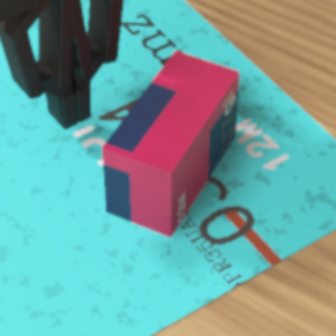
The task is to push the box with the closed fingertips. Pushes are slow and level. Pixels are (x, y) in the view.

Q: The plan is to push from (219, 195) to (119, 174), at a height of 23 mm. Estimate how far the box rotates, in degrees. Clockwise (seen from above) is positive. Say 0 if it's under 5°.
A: 46
